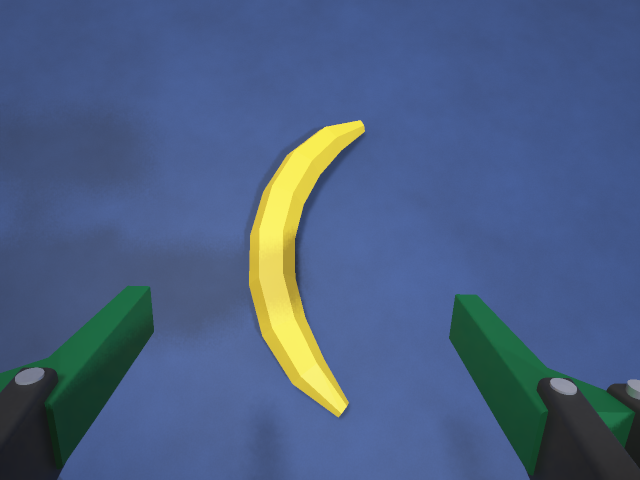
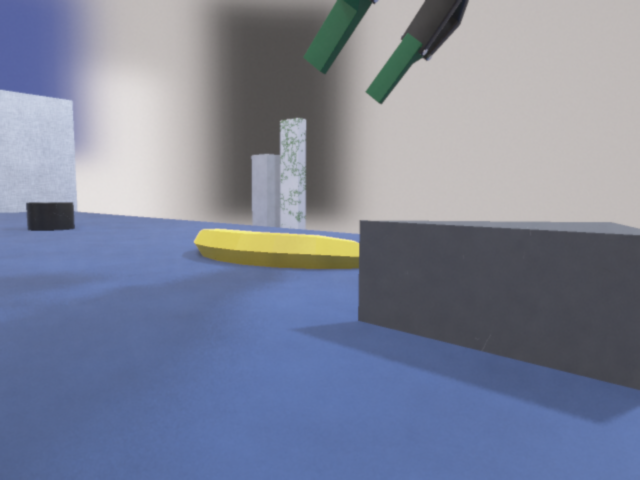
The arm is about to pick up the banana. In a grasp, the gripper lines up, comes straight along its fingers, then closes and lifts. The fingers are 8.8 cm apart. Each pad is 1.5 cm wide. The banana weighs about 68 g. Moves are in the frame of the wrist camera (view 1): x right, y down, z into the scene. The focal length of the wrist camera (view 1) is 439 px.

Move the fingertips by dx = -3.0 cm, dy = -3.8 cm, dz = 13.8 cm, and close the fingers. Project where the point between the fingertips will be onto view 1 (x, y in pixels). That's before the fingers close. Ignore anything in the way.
[263, 213]

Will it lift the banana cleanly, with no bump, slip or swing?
Yes.

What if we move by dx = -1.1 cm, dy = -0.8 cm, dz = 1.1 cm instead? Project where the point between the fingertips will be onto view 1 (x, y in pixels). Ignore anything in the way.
[271, 281]

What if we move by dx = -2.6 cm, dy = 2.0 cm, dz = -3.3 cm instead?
[181, 431]
